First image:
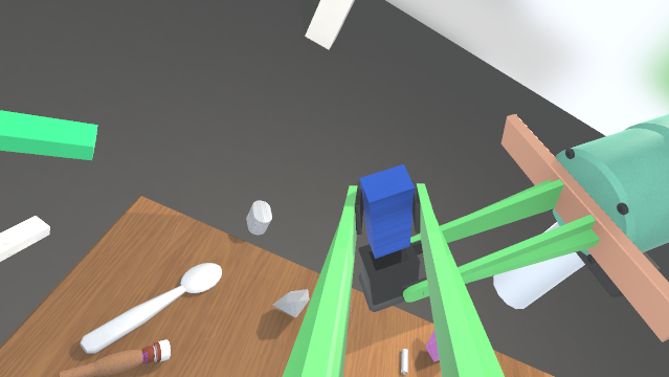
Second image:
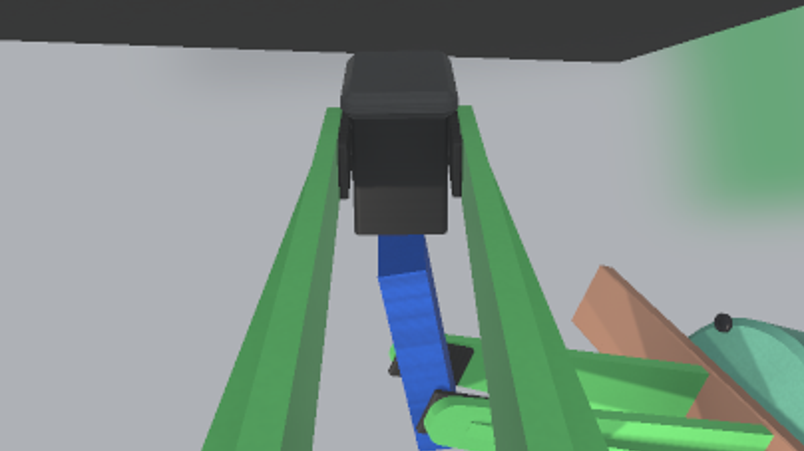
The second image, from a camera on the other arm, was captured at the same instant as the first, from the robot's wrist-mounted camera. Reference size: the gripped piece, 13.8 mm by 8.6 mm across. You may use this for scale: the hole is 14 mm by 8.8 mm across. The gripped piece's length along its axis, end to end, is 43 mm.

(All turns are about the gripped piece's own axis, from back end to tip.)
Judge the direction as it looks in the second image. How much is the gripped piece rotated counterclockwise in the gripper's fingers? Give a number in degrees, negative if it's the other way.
-19
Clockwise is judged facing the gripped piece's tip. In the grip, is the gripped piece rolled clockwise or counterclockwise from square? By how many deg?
Clockwise, 19 degrees
